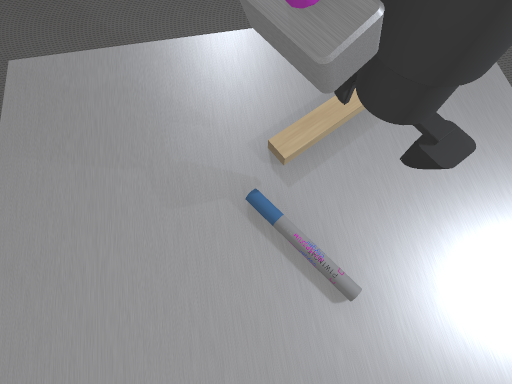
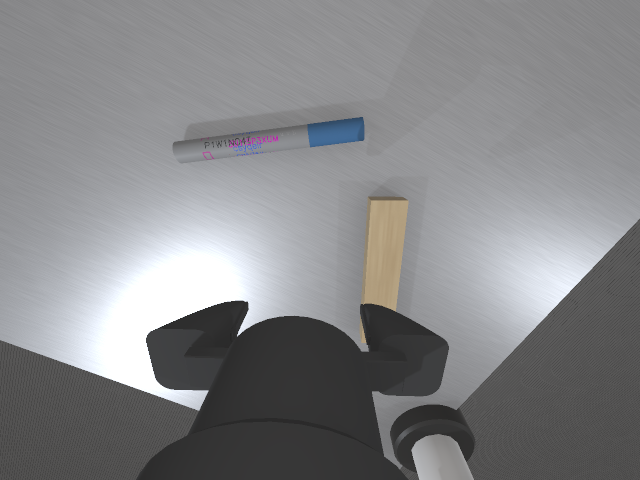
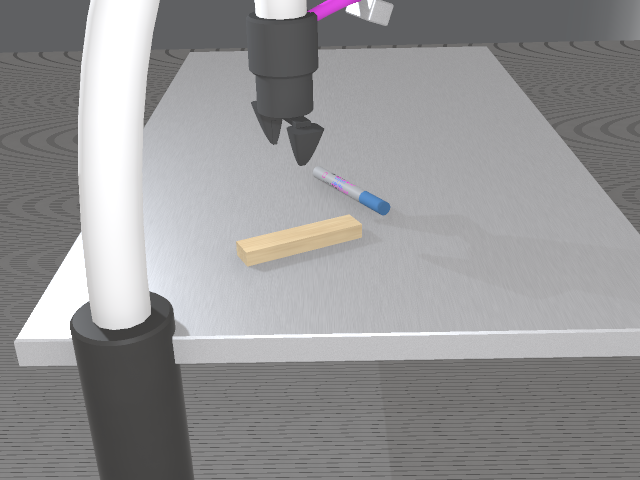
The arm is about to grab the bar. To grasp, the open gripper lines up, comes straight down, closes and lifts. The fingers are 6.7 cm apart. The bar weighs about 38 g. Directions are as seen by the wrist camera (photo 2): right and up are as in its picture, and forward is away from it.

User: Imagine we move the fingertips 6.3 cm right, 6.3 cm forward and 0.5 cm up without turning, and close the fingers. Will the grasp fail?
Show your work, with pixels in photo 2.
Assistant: Open fingertips: (343, 280) and (422, 281)
Their height above the table: 2.0 cm
Way in: clear.
Between the pads: nothing. They close 0.4 cm short of it.
Answer: Yes.

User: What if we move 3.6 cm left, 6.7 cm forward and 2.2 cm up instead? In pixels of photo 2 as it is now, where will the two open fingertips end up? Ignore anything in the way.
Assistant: (227, 259) and (305, 261)

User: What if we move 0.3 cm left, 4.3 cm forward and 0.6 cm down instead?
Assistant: (260, 298) and (347, 300)

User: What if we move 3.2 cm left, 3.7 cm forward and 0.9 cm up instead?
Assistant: (220, 280) and (309, 282)

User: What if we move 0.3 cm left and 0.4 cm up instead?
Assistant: (244, 298) and (355, 301)
